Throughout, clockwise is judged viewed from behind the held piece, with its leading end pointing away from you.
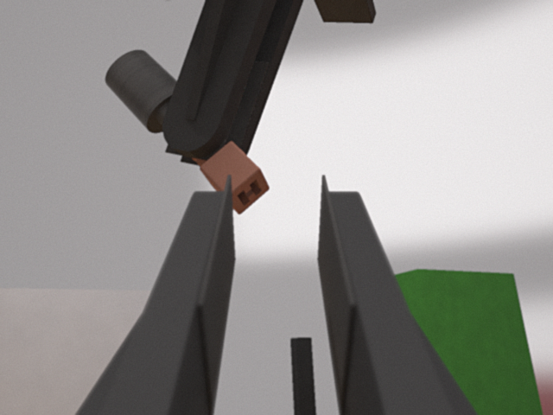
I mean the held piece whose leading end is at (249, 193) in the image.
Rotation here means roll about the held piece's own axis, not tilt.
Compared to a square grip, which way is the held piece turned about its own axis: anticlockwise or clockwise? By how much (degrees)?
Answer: 13 degrees anticlockwise

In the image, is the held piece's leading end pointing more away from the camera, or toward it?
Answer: toward
